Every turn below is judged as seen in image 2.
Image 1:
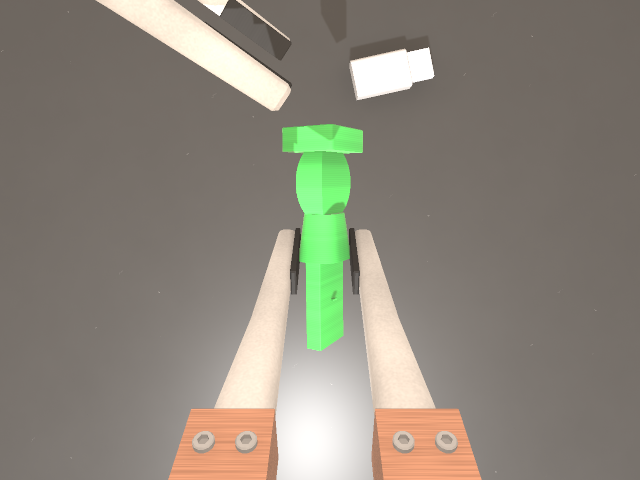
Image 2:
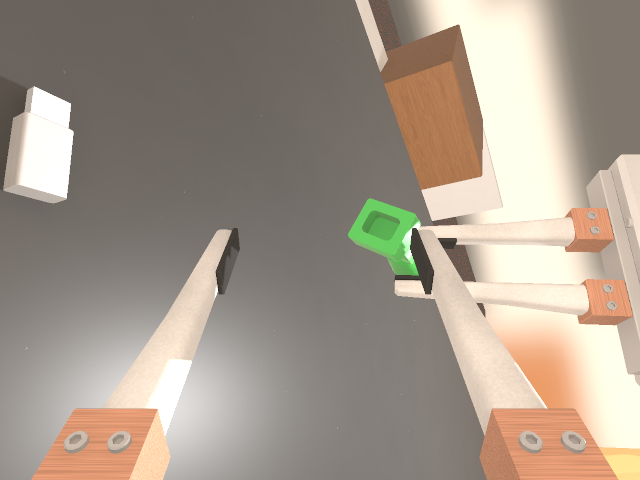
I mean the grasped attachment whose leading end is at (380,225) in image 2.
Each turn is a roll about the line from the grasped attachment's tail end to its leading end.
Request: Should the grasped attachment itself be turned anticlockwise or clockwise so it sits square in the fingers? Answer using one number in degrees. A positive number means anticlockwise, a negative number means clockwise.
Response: 30
